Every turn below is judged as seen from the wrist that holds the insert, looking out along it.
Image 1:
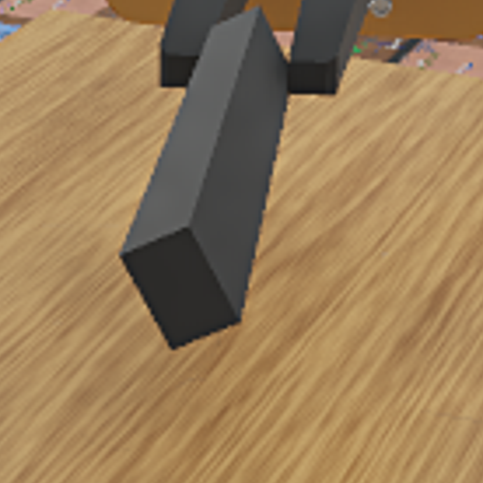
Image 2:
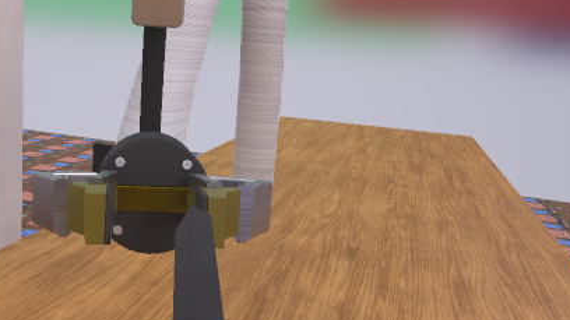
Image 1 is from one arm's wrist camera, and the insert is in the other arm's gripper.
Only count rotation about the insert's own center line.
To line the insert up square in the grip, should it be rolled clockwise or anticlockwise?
anticlockwise
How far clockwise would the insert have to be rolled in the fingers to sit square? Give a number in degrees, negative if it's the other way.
-27.6
